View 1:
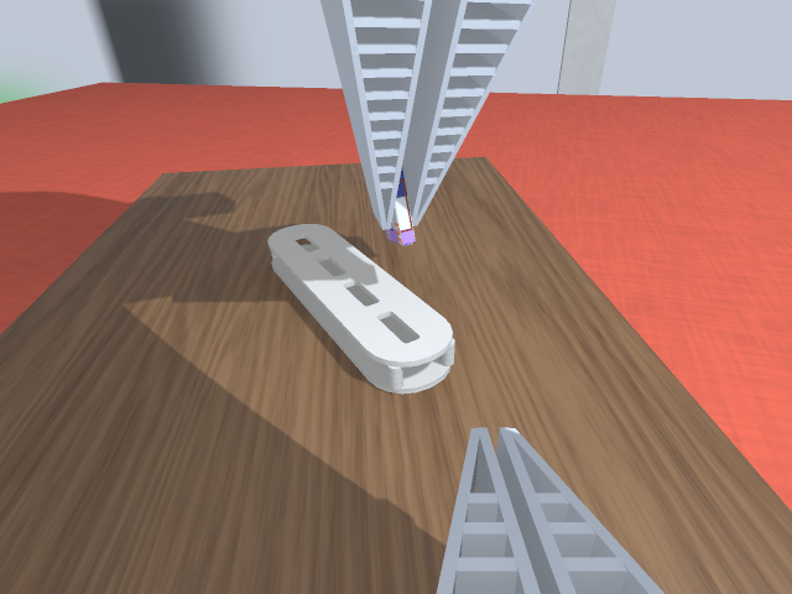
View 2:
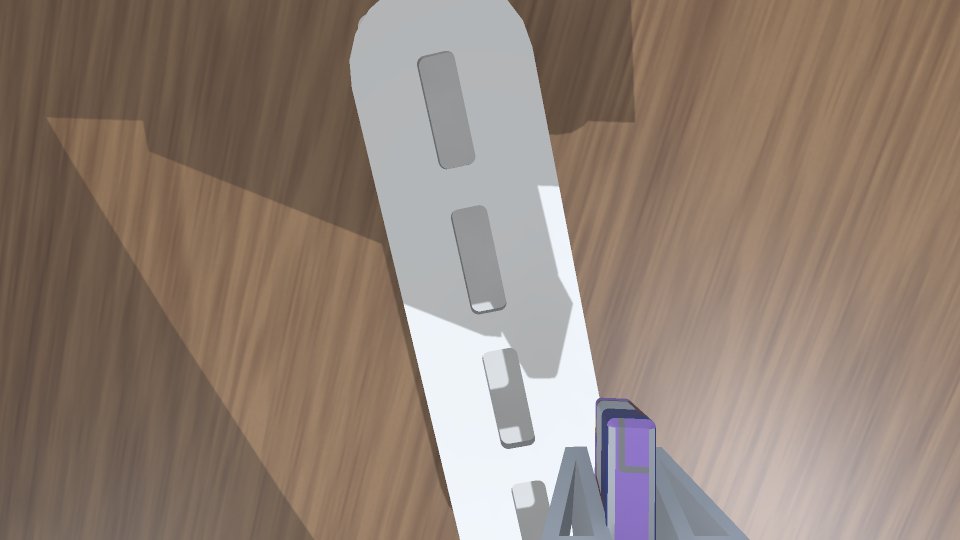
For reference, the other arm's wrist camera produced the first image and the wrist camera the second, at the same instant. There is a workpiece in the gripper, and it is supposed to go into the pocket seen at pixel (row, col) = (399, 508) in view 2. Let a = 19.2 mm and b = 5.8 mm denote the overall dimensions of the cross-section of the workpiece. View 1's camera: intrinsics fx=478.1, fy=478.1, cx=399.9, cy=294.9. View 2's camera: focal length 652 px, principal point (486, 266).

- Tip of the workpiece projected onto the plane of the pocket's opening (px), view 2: (598, 408)

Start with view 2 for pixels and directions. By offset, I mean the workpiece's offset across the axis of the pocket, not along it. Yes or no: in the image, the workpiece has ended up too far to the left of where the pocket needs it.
No

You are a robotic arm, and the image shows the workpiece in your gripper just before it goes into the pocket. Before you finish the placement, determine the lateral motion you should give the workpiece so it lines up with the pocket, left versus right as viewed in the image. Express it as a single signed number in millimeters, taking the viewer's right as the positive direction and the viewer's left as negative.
-16.8 mm
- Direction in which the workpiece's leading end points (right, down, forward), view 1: [0.18, 0.94, 0.30]
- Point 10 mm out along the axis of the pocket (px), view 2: (507, 420)
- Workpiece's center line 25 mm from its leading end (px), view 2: (627, 493)

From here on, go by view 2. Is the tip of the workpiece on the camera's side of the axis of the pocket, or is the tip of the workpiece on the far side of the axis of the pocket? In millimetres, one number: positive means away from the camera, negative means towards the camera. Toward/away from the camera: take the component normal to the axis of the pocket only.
+3.9

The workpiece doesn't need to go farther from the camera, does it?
No, it doesn't.

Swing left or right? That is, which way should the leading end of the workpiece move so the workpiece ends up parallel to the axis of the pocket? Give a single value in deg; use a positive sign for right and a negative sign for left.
-1

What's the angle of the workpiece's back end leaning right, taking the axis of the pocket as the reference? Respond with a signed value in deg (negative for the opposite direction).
-1

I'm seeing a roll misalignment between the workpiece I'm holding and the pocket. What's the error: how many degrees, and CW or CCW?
12° CW

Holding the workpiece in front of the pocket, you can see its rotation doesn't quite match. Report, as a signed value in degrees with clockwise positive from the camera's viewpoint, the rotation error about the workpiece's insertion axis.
+12 degrees
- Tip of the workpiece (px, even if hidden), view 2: (612, 457)
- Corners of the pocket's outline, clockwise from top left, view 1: (341, 284), (356, 279), (380, 301), (365, 307)
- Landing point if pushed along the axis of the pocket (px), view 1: (402, 286)
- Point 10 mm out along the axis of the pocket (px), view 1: (359, 271)
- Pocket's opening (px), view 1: (360, 292)

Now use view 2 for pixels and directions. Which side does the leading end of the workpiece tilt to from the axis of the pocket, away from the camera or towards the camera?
Away
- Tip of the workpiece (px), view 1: (401, 242)
